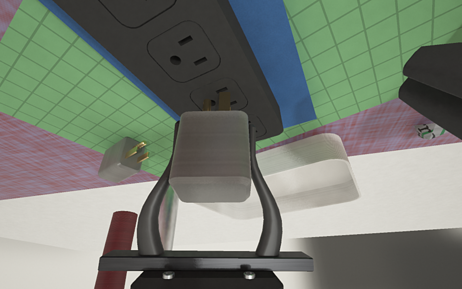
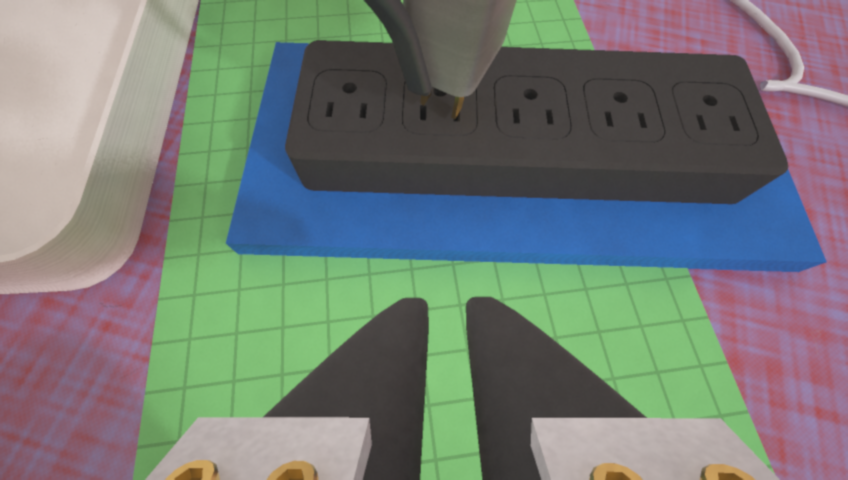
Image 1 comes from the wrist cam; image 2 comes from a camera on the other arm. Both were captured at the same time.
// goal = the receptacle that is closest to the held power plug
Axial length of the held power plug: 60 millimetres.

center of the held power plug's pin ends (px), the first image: (217, 100)
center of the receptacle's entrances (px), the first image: (219, 100)
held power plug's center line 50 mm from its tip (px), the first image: (212, 173)
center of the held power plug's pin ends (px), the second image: (446, 97)
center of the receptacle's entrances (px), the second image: (440, 102)
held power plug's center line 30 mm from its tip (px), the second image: (459, 25)
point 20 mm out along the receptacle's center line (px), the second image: (443, 59)
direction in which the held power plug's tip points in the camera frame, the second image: [-0.07, 0.40, 0.92]
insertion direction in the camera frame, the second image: [-0.02, 0.40, 0.92]
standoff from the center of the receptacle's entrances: 0.003 m
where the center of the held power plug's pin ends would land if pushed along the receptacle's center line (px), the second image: (446, 102)
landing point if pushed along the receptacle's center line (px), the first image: (217, 97)

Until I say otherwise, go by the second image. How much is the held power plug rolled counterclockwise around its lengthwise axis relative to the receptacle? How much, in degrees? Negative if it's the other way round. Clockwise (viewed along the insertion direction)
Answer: -25

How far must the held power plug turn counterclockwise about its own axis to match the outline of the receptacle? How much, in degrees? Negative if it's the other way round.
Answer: +25

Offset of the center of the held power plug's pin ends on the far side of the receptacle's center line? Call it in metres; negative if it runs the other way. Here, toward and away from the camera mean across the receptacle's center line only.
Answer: 0.000

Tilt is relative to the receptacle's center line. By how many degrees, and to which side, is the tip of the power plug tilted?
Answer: 3° to the left

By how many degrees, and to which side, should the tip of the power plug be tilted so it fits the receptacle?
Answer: 3° to the right

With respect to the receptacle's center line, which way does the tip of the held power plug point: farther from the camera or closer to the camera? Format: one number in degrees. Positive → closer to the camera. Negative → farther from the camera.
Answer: 0
